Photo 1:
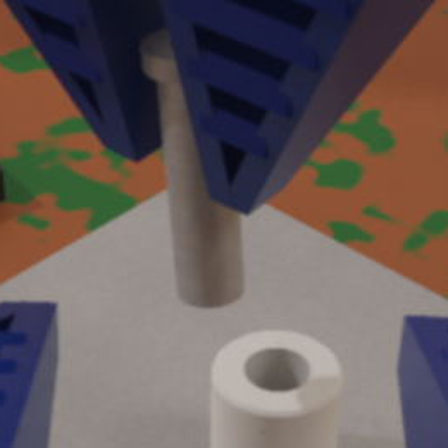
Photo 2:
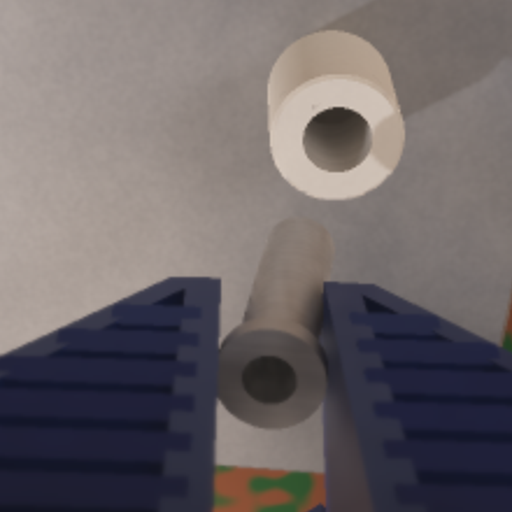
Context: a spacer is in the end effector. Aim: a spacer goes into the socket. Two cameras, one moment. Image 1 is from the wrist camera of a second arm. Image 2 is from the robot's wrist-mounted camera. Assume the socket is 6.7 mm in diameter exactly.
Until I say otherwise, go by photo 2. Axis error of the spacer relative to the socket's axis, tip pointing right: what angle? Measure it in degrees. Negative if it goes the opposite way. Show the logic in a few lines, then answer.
Tip at (299, 249)
20 mm back along its center line: (275, 353)
If it were straight, that would be at (309, 364)
The difference has a component of 31.7 px left
At about 12.97 px/mm, that's 31.7 / 12.97 = 2.4 mm
Its back end leans asin(2.4 / 20) = 7° that way, so its tip points right
=> 7
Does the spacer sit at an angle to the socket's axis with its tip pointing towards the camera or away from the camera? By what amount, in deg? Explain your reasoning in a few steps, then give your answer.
Tip at (299, 249)
20 mm back along its center line: (275, 353)
If it were straight, that would be at (309, 364)
The difference has a component of 13.3 px towards the camera
At about 11.13 px/mm, that's 13.3 / 11.13 = 1.2 mm
Its back end leans asin(1.2 / 20) = 3° that way, so its tip points away from the camera
=> Away, 3 degrees
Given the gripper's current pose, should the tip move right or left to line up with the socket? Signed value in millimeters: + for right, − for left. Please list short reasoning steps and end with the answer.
Tip at (299, 249), socket at (337, 140)
Gap along the axis ≈ 11.6 mm
Pushed straight in, it lands at (295, 196)
Its miss has a component of 48.5 px left
Scale that way ≈ 10.39 px/mm
Offset = 48.5 / 10.39 = 4.7 mm
=> 4.7
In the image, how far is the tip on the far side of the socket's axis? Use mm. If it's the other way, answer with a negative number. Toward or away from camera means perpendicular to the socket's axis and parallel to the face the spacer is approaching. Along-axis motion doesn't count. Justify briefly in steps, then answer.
Photo 2: tip at (299, 249), socket at (337, 140)
Photo 1: tip at (210, 289), socket at (277, 369)
Let g be the gap along the axis, d the offset away from photo 2's camera, and s the offset to the right in photo 2
s ≈ -4.7 mm
In photo 2 it looks 9.0 mm out along the axis: 0.38 g + 0.93 d + 0.04 s = 9.0
In photo 1 it looks 7.0 mm out along the axis: 0.75 g - 0.59 d - 0.29 s = 7.0
Solving: g = 11.6 mm, d = 5.2 mm
=> 5.2
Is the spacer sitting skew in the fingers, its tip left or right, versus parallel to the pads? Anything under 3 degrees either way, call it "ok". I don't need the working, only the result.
Right
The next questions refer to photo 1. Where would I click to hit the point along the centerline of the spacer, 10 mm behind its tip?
(203, 193)
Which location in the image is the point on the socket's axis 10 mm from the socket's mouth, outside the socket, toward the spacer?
(281, 289)
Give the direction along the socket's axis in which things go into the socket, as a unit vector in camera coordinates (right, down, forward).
[-0.01, 0.76, 0.65]
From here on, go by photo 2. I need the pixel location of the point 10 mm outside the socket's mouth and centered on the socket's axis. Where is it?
(344, 182)
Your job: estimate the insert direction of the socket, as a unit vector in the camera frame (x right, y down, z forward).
[-0.01, -0.49, 0.87]
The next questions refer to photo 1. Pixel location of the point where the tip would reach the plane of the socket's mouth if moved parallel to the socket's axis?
(209, 384)
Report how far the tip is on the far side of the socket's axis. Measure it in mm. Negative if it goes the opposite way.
-2.5
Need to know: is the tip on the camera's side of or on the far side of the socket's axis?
Camera's side
